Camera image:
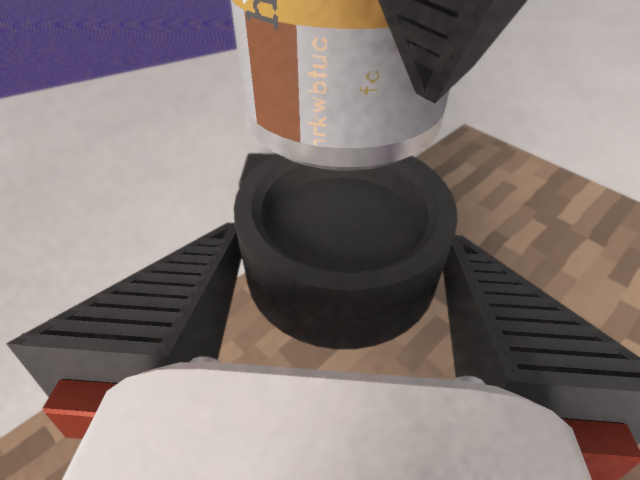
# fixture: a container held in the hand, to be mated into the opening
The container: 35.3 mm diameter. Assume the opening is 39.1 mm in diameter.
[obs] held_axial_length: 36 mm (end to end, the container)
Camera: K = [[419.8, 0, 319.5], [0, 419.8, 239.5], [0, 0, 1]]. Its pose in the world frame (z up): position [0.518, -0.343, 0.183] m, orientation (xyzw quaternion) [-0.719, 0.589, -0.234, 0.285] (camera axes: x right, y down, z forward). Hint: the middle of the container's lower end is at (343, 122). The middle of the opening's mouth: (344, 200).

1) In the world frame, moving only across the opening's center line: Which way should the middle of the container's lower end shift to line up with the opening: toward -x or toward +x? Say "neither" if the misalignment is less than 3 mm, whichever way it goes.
+x
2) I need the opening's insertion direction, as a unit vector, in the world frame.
[0.00, 0.00, -1.00]
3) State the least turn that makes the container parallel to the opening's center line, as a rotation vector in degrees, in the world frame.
[1, -3, 0]
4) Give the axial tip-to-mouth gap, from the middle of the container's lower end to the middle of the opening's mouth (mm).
23
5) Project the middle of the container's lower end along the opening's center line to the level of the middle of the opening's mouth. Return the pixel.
(338, 211)
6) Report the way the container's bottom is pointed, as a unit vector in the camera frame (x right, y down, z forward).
[0.00, 0.72, 0.69]
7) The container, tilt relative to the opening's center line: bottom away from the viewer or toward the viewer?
Toward
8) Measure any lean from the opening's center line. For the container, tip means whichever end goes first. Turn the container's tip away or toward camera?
away
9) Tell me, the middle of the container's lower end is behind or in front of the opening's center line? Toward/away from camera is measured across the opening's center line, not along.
In front
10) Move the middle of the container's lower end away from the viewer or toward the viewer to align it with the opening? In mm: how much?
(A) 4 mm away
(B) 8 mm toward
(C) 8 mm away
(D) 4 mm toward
A
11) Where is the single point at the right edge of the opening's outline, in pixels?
(429, 204)
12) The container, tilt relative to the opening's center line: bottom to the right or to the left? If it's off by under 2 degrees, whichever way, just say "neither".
neither
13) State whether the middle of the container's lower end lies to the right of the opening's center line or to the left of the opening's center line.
Left
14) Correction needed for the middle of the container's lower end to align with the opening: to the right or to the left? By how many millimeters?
1 mm right
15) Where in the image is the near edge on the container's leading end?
(340, 170)
